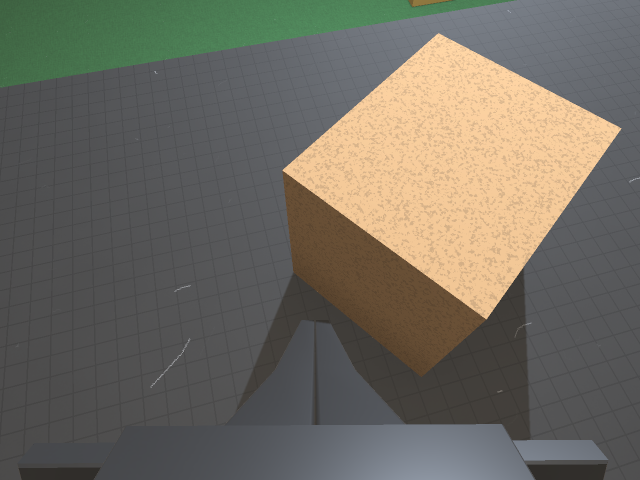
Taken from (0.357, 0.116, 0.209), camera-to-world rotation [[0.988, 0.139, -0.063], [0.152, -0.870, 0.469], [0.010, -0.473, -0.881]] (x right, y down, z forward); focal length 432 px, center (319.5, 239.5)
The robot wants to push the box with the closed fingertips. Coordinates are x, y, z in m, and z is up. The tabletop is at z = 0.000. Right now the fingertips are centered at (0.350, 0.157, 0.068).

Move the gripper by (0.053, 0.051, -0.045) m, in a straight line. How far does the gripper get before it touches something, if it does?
About 0.033 m
